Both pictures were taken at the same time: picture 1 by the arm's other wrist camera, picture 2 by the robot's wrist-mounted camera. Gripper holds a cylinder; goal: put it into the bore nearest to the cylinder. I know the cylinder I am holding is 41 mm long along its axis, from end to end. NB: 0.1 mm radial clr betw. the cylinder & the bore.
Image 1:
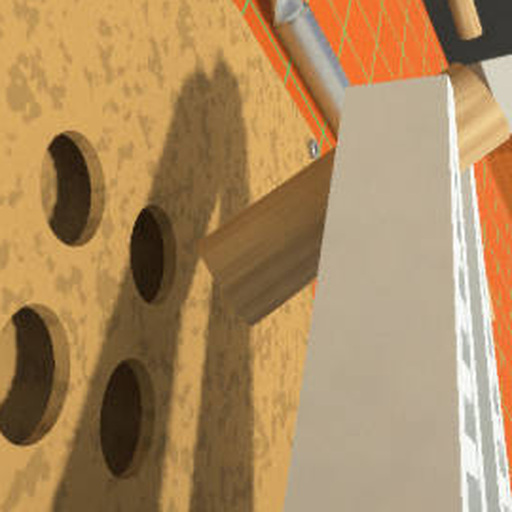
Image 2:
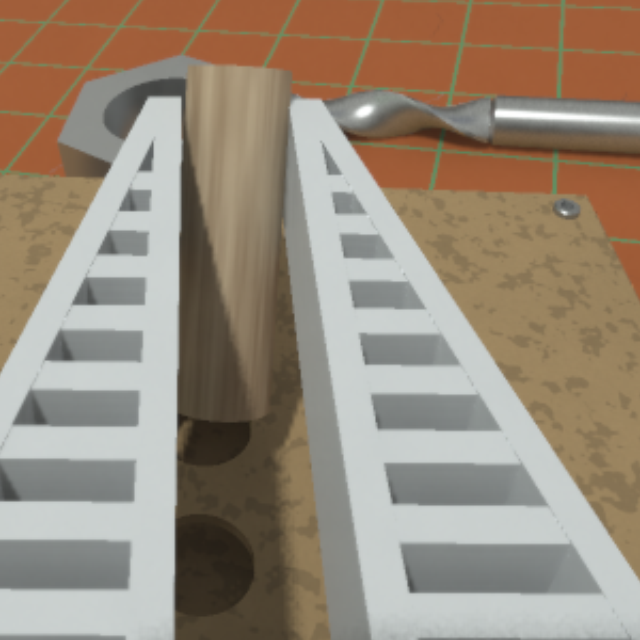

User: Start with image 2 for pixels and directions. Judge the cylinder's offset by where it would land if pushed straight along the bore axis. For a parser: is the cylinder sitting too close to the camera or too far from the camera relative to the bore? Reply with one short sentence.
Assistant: It is too close to the camera.
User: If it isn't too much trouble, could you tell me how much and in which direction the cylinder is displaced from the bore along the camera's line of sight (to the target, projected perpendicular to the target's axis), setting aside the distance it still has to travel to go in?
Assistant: 4.4 mm toward the camera
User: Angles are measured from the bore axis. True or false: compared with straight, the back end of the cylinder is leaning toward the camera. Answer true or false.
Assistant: false
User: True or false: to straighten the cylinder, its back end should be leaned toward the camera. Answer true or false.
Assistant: true
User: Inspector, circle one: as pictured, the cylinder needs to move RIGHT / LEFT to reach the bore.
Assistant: Left
